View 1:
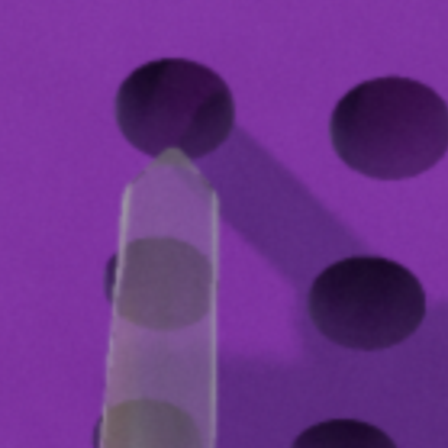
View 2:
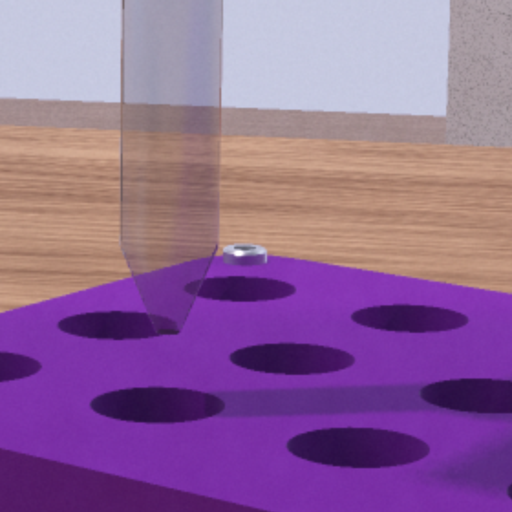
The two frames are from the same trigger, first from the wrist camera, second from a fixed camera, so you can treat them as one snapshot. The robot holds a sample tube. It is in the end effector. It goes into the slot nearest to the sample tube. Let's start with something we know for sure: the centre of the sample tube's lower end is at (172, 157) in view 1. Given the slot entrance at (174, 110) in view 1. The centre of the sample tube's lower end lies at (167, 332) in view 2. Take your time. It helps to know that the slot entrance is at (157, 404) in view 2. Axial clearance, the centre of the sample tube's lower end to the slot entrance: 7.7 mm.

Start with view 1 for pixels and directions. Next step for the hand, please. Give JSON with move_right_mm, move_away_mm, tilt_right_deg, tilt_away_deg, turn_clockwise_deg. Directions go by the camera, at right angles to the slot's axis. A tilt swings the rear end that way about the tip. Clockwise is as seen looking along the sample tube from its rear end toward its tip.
{"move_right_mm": -0.1, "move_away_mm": -1.1, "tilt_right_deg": 0, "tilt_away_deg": 0, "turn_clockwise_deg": 0}
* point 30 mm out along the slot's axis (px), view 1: (166, 274)
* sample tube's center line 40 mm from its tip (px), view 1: (159, 410)
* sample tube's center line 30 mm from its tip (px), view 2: (171, 34)
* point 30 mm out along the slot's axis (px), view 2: (160, 111)
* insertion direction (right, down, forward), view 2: [-0.01, 0.98, 0.21]
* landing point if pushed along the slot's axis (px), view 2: (167, 406)
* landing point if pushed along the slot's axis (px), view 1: (174, 119)
